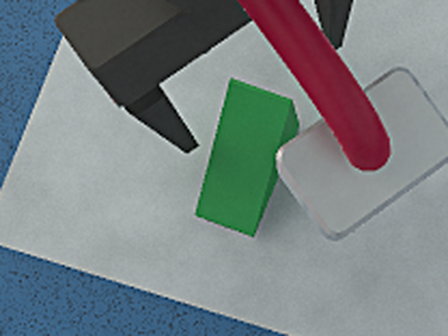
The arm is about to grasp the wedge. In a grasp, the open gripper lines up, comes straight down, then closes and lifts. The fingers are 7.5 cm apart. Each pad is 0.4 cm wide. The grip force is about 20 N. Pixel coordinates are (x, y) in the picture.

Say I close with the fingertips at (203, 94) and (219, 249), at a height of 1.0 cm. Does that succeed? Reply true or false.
false
